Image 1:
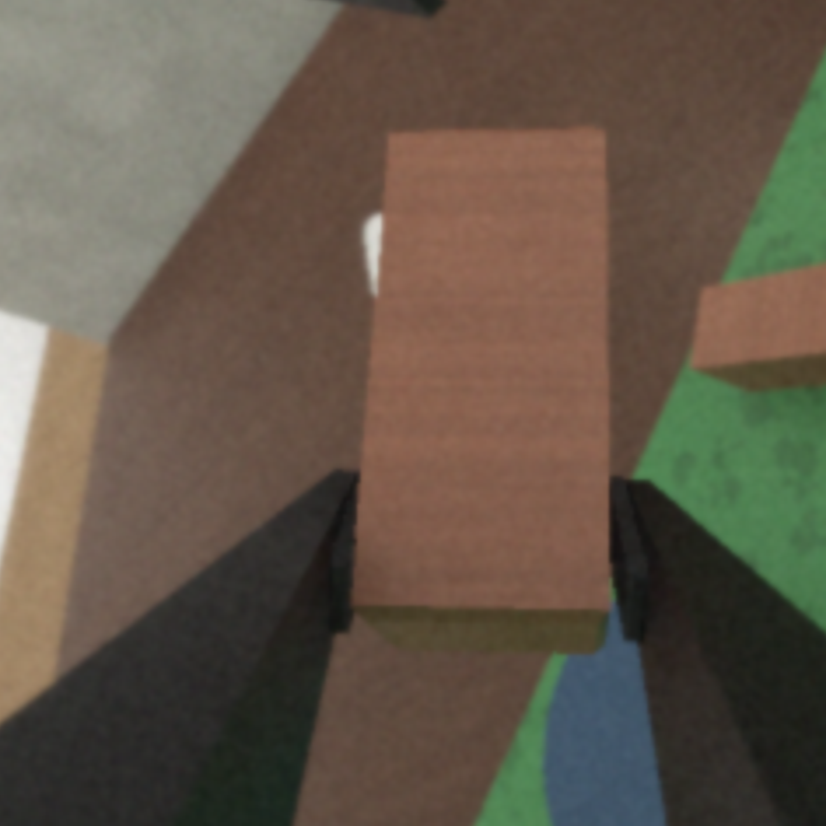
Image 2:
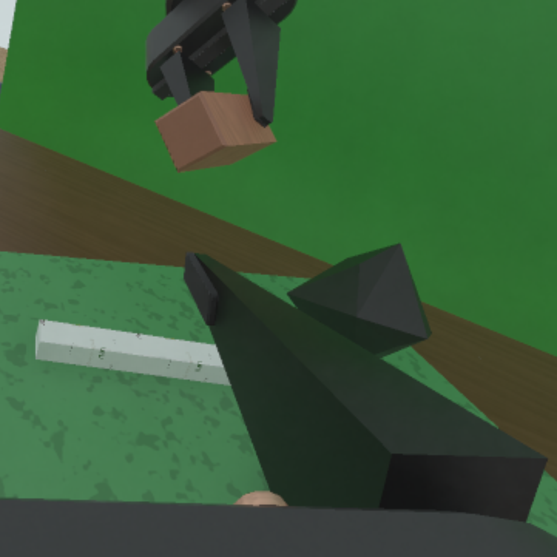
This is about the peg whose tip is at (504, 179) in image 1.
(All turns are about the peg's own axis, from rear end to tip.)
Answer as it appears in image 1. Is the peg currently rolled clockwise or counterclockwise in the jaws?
Counterclockwise
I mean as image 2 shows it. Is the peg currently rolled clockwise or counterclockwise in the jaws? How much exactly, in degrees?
Clockwise, 5°
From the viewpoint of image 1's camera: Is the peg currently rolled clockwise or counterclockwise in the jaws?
Counterclockwise
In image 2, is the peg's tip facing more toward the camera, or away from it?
Toward
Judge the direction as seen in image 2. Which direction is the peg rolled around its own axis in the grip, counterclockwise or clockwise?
Clockwise
